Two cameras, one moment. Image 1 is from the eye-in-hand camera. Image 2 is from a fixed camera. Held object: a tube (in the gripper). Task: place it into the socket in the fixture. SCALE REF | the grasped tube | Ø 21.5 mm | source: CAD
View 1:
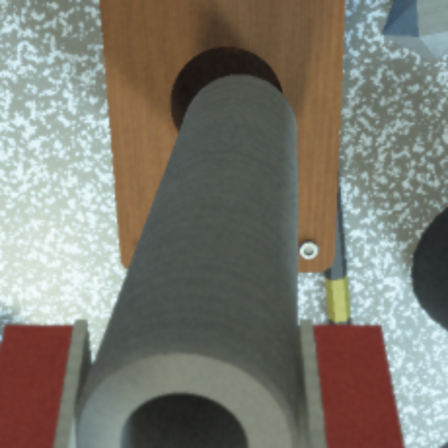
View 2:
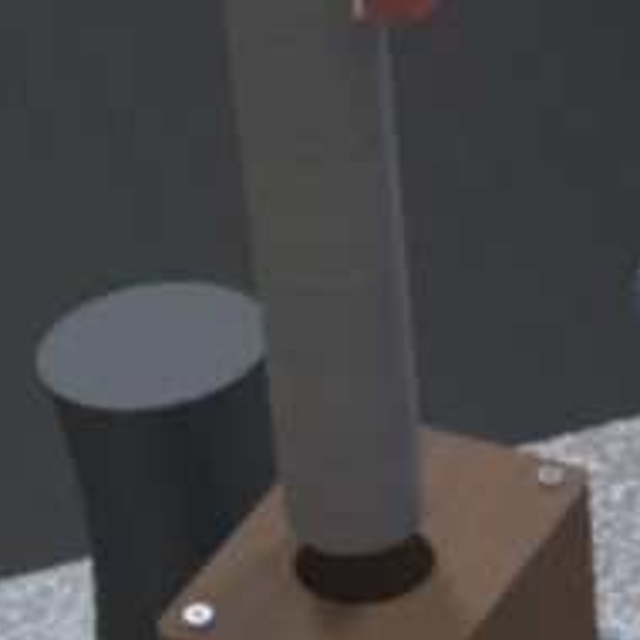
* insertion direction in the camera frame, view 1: [0.03, -0.53, 0.85]
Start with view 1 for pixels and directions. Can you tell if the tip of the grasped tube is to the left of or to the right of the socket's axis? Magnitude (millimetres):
3 mm right
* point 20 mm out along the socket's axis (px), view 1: (224, 138)
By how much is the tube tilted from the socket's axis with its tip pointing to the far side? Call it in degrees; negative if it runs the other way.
2
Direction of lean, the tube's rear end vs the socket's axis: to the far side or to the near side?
near side
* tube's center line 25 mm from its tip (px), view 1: (232, 174)
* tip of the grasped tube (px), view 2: (355, 509)
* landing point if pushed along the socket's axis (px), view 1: (240, 121)
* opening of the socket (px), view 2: (364, 561)
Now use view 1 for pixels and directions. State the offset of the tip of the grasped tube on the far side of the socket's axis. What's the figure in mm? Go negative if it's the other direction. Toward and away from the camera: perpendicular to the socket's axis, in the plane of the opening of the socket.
3
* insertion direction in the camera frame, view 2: [-0.04, 0.72, 0.69]
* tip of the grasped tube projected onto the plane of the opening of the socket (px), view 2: (359, 546)
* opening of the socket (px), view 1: (226, 105)
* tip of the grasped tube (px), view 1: (239, 133)
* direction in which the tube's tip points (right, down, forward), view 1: [0.07, -0.50, 0.86]
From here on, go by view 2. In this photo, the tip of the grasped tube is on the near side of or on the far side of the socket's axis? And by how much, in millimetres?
4 mm to the far side
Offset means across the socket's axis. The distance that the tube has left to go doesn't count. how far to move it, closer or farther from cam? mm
closer, 4 mm
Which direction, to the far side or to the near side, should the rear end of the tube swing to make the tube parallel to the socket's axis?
far side
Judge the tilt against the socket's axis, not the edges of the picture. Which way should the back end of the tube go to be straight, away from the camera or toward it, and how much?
Away from the camera, 3 degrees.
